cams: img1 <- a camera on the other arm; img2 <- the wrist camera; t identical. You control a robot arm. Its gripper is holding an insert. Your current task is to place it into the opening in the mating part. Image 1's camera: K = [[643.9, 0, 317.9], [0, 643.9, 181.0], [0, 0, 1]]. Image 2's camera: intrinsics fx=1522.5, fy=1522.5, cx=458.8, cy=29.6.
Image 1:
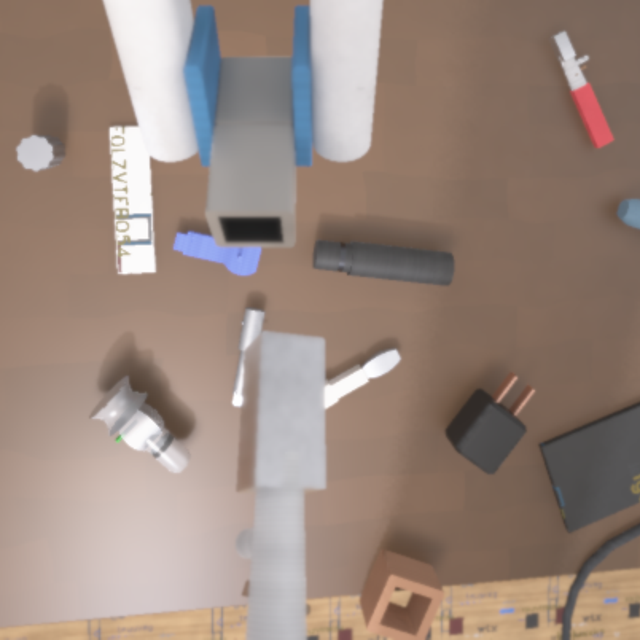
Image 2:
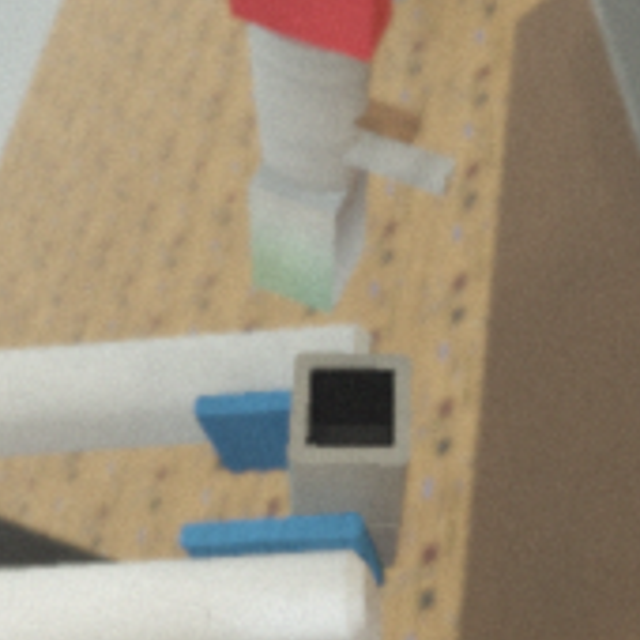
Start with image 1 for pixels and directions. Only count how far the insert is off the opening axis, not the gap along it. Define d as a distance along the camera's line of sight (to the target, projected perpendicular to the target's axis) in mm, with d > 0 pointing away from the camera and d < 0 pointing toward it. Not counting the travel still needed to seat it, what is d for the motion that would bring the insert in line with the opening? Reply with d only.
4.2
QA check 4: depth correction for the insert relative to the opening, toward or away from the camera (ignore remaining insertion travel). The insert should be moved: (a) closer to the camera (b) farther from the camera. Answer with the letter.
b
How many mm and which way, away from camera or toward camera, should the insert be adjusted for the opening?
4.2 mm away from the camera.
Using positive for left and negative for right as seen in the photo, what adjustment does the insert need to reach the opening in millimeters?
+4.2 mm
